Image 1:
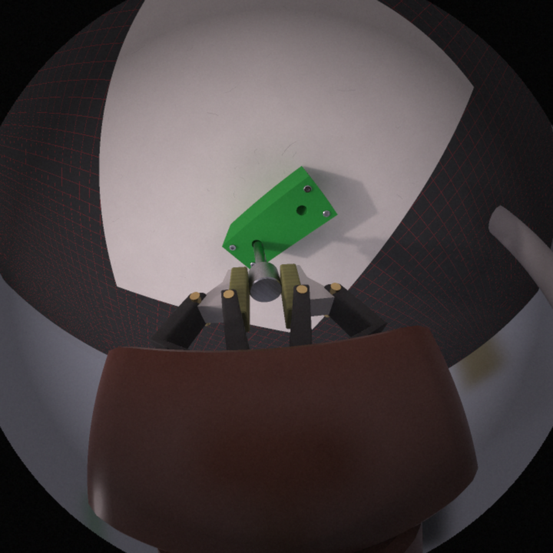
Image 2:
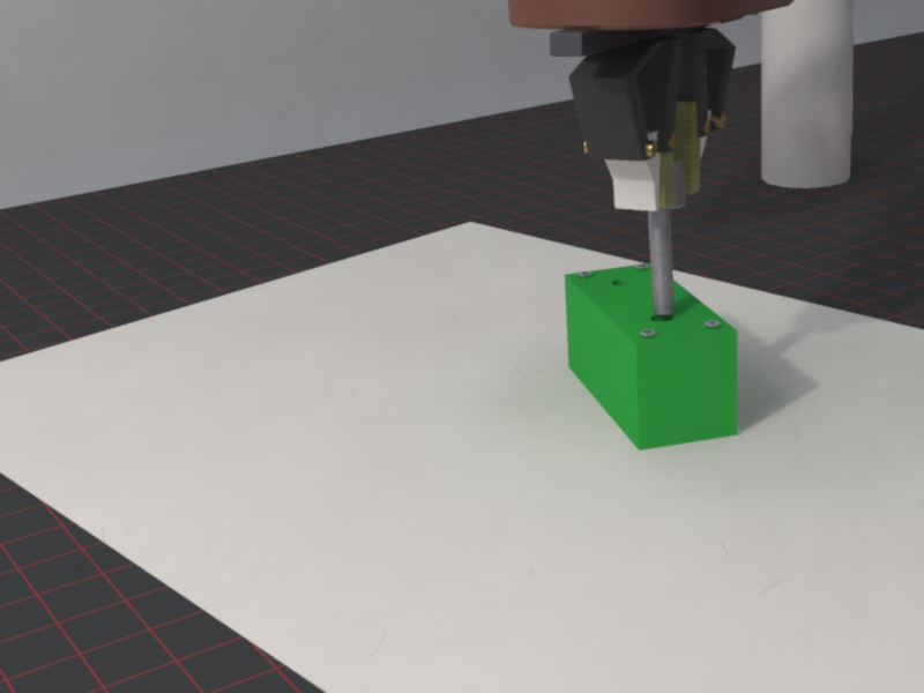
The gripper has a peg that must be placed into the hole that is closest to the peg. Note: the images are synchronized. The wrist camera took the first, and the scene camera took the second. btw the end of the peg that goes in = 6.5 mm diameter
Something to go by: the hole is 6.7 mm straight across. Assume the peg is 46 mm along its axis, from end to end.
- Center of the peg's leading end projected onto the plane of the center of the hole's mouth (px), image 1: [258, 244]
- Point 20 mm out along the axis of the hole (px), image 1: [254, 262]
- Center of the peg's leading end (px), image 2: [664, 315]
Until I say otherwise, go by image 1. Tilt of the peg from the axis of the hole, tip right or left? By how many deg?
7° left
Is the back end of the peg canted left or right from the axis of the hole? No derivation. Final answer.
Right
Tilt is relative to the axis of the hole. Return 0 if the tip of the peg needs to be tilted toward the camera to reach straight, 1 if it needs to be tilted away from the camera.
0
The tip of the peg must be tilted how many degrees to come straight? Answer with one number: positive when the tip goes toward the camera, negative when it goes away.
+6°
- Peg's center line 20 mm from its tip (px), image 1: [260, 261]
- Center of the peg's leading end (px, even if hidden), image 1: [258, 245]
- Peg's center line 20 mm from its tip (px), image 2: [660, 249]
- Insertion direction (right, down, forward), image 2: [0.07, 0.94, 0.34]
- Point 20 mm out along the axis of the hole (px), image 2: [660, 254]
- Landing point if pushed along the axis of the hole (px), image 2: [664, 316]
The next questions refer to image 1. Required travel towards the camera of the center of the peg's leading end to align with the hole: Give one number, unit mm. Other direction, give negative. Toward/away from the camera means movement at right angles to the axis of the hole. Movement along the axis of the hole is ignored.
+0.2
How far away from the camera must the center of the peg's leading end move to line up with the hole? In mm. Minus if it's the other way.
-0.2
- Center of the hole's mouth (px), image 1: [256, 244]
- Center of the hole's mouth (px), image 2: [661, 317]
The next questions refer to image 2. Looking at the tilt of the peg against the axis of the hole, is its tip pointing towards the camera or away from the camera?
Towards
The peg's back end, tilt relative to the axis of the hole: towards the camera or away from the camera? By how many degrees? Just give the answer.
10° away
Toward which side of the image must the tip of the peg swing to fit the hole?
Left
